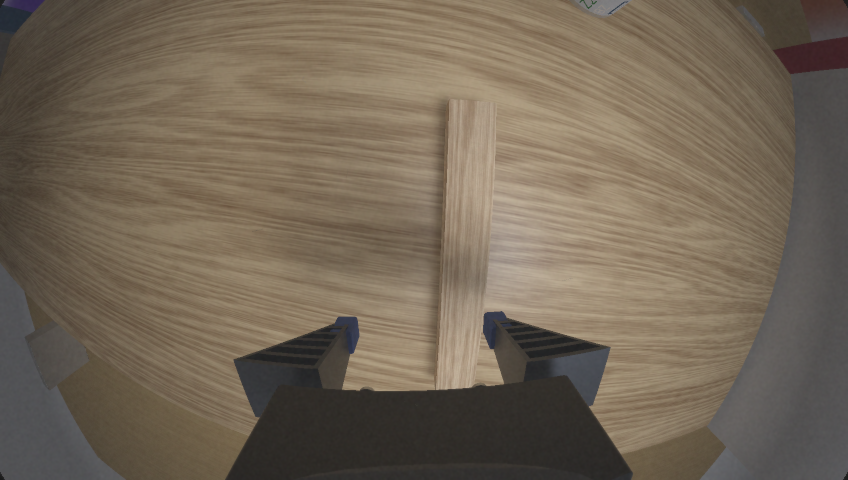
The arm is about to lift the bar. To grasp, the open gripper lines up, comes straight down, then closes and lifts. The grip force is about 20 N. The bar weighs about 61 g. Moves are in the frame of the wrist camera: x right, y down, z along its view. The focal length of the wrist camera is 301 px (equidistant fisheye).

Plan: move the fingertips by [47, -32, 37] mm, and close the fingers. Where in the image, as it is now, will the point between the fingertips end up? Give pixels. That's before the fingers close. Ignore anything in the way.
[498, 257]

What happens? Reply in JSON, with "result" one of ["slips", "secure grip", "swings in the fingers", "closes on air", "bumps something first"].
{"result": "bumps something first"}

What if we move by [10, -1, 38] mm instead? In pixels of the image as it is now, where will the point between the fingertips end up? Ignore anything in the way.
[438, 306]

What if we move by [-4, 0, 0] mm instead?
[413, 326]

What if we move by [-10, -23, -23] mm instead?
[395, 286]

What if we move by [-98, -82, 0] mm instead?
[244, 168]
